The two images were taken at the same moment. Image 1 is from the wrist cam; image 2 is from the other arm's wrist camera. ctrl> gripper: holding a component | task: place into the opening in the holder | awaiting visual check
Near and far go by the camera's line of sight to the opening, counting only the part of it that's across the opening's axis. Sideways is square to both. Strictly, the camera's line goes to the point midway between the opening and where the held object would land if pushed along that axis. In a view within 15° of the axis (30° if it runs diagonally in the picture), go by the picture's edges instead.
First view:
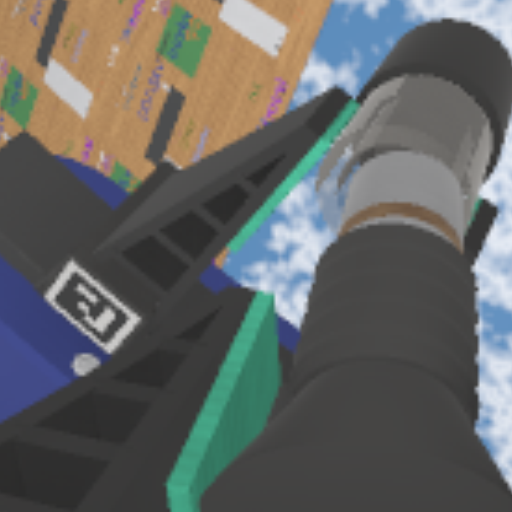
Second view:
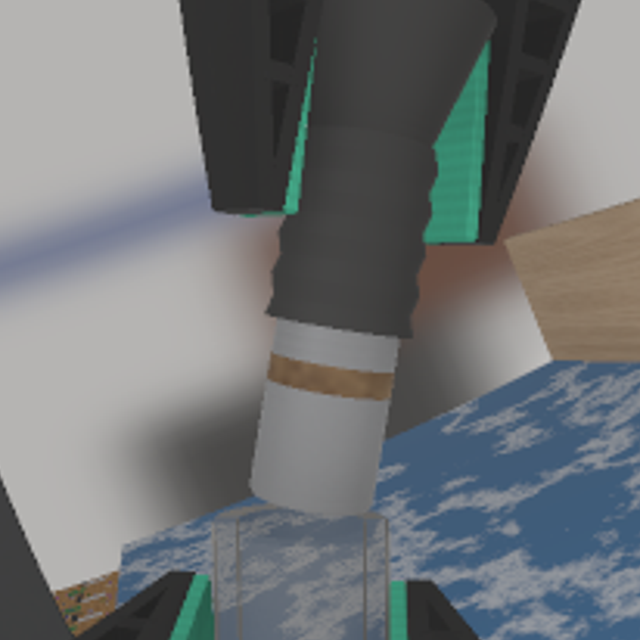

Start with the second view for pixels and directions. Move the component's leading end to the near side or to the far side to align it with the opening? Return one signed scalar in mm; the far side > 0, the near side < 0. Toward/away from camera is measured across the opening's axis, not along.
-2
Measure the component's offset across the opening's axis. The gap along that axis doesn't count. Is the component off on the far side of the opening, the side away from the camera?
Yes
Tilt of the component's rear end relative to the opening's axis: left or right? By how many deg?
9° right
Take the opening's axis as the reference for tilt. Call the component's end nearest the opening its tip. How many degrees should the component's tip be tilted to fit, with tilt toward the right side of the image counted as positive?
9°
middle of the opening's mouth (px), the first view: x=393, y=197
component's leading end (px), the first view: x=405, y=198
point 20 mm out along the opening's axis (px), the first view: x=360, y=262
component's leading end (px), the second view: x=310, y=499
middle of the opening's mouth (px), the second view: x=301, y=522
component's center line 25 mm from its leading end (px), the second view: x=341, y=306
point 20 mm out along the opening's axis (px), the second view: x=300, y=365
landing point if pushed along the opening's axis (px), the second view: x=310, y=518
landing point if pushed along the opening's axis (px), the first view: x=409, y=190
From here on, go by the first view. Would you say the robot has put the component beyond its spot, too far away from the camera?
No
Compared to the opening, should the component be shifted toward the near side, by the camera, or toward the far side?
Toward the far side, 2 mm.
